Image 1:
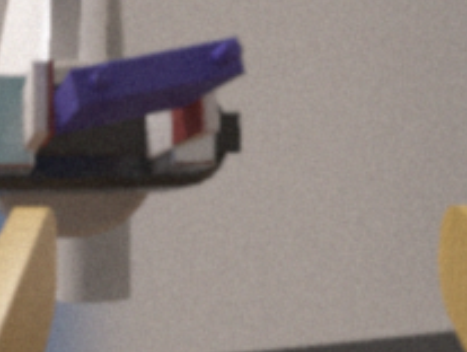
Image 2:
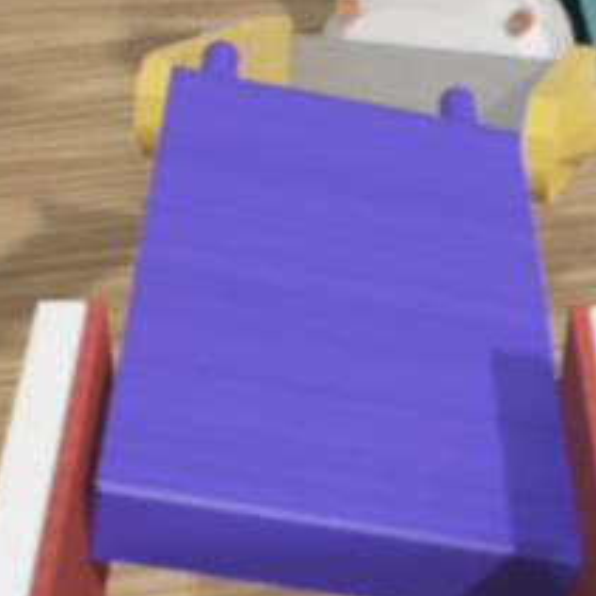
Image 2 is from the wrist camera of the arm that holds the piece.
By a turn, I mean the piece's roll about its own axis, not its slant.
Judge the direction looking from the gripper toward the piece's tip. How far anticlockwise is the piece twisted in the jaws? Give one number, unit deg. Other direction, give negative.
-12
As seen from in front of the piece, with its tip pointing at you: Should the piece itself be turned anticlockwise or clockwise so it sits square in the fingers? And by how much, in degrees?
12 deg clockwise
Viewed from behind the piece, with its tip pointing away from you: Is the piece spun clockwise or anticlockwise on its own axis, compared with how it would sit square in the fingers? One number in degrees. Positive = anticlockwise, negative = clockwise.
-12
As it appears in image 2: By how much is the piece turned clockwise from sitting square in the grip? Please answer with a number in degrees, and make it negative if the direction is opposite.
+12
